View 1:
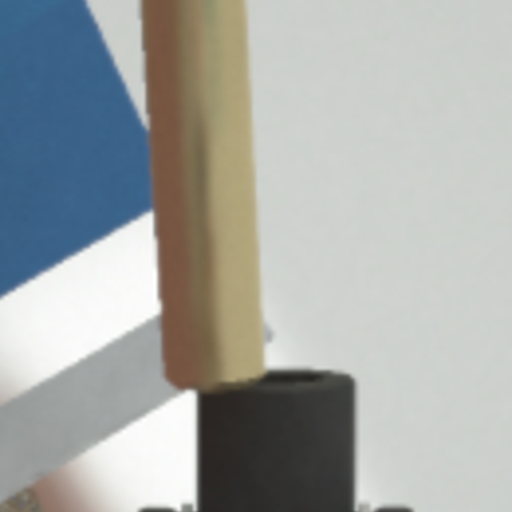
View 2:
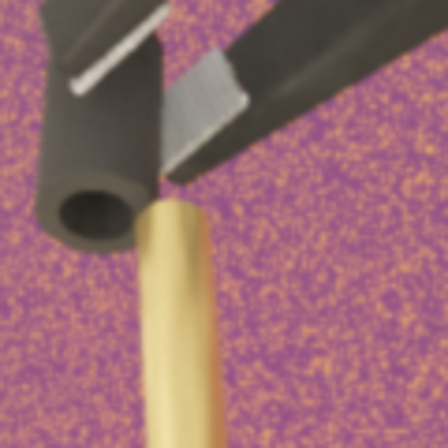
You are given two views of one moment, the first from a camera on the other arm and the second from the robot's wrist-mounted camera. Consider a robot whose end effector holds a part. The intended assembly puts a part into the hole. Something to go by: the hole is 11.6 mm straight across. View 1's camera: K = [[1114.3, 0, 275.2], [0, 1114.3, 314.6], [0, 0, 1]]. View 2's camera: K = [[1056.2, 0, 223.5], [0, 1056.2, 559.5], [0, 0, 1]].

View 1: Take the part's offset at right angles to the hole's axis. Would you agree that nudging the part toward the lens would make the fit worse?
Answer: Yes
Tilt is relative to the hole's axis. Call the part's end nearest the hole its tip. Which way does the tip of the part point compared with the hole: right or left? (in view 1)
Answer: Right
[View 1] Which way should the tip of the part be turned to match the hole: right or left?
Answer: Left
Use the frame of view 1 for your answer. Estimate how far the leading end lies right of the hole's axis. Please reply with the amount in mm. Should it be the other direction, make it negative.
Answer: -7
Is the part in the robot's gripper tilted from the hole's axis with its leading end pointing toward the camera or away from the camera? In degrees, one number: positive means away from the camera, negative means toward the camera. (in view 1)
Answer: +3
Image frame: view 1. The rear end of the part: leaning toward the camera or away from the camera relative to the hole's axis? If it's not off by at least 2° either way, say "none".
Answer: toward
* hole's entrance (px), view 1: (275, 377)
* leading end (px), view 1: (215, 383)
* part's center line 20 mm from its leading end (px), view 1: (204, 200)
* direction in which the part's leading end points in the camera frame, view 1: [0.05, 0.99, 0.13]
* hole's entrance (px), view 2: (96, 216)
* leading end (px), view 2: (173, 219)
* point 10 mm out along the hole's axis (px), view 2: (93, 270)
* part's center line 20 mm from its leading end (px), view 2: (180, 331)
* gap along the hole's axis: 0 mm
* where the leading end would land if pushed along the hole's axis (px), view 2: (173, 217)
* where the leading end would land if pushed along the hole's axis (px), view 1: (215, 388)
